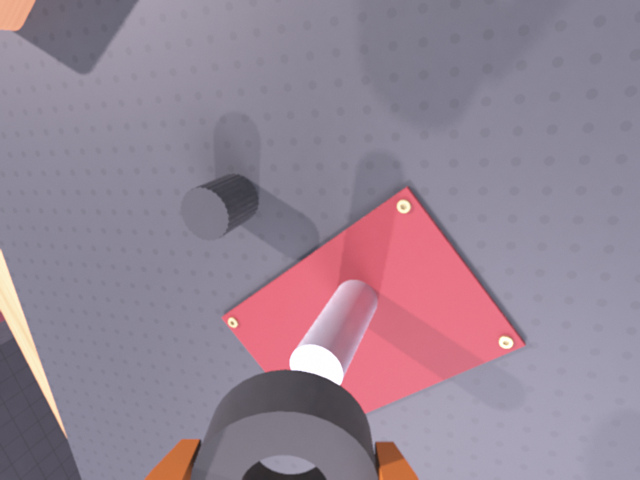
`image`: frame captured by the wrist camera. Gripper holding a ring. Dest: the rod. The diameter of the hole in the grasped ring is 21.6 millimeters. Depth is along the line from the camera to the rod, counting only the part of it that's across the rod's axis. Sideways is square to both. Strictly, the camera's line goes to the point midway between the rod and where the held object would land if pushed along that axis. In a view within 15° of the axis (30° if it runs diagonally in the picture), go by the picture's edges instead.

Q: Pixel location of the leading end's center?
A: [290, 441]
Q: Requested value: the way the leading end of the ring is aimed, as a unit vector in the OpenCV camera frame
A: [0.01, -0.25, 0.97]
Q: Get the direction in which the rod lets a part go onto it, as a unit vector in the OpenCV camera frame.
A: [0.34, -0.34, 0.88]
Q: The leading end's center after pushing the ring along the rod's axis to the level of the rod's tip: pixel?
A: [330, 365]
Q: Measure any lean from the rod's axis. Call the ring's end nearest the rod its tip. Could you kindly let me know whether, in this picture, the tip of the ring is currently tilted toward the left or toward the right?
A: The tip is tilted toward the left.
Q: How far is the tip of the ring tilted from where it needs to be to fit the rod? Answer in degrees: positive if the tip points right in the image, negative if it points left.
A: -15°
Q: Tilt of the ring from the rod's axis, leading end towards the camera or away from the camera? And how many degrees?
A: Away, 14 deg
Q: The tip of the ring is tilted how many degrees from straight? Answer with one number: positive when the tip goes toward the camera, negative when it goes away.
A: -14°
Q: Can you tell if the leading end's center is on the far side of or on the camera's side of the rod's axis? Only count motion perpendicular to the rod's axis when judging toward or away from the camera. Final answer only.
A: Camera's side
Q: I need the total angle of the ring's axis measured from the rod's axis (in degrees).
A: 21 deg
